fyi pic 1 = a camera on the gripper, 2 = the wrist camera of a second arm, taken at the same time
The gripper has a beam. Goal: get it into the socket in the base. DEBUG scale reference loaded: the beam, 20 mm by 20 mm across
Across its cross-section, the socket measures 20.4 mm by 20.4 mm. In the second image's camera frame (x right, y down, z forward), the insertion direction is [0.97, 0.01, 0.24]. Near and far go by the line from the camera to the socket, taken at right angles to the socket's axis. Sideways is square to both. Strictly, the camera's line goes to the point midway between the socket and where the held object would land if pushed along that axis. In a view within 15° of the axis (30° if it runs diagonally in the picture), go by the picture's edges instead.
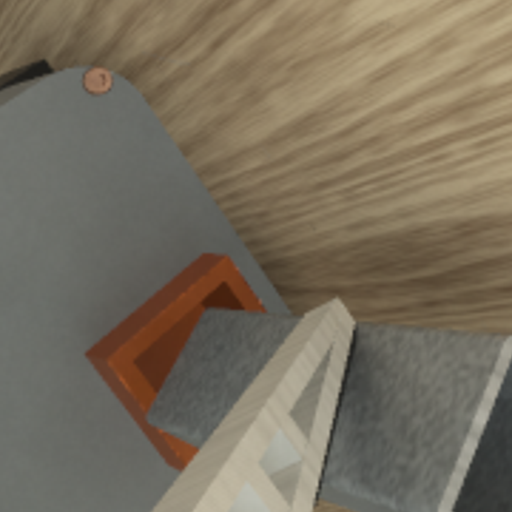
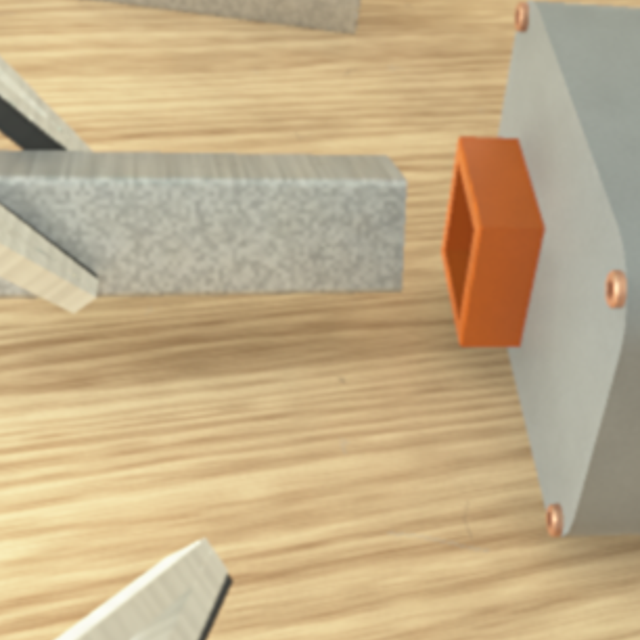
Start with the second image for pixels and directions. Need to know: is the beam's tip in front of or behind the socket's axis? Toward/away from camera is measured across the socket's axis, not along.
in front
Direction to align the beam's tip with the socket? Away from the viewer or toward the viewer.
away
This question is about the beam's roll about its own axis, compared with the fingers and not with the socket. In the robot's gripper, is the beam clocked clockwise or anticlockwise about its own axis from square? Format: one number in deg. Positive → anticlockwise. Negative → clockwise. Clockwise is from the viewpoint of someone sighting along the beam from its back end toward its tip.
+22
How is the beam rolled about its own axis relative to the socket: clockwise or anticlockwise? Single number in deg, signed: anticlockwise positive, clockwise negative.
+22
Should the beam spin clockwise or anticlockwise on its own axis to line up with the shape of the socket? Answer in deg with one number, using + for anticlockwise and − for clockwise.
-22
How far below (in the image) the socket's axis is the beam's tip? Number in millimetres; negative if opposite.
-3
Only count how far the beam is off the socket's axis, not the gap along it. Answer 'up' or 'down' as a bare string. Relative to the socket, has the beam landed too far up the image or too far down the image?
up
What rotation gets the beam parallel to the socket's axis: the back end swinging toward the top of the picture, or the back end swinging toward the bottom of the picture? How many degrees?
up, 1 degree
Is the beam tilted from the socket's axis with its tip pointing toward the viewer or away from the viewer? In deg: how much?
away, 3 degrees
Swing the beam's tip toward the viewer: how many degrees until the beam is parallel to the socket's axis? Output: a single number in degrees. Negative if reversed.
+3
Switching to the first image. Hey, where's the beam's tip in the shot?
(225, 387)
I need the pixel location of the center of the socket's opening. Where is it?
(211, 363)
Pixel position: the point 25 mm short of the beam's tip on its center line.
(291, 402)
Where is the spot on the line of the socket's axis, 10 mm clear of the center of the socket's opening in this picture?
(236, 369)
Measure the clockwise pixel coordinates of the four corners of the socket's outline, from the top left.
(132, 361), (224, 280), (284, 365), (198, 449)
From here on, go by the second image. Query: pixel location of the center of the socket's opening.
(458, 240)
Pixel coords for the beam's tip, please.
(393, 222)
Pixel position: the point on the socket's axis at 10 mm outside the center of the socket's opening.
(402, 239)
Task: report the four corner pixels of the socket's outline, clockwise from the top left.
(458, 160), (474, 230), (459, 321), (444, 249)
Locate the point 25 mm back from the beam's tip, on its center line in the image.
(247, 222)
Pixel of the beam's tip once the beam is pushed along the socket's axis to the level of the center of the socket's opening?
(461, 224)
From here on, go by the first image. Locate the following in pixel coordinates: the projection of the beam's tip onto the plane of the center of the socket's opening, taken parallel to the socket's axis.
(196, 378)
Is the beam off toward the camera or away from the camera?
toward the camera
